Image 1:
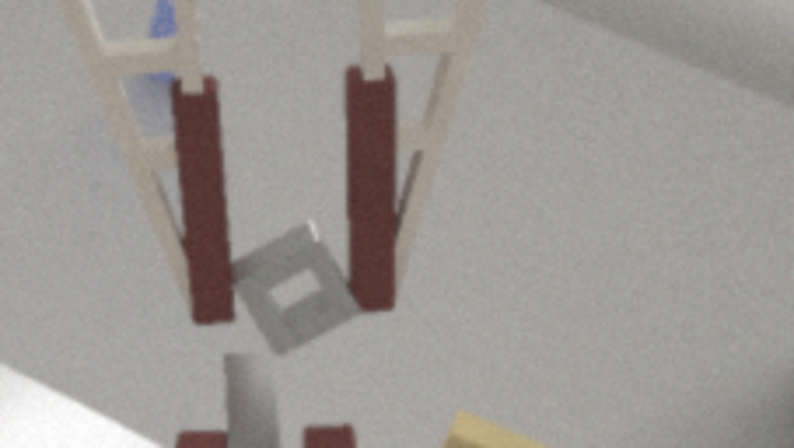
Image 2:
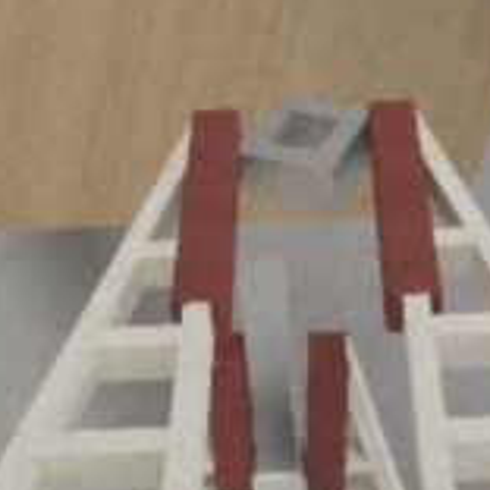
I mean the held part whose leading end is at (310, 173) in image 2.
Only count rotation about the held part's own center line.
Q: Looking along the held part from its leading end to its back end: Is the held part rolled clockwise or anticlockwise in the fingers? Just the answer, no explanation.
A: Anticlockwise

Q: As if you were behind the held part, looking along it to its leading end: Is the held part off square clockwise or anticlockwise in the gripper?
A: Clockwise

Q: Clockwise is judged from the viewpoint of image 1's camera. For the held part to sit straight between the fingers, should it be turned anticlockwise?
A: No
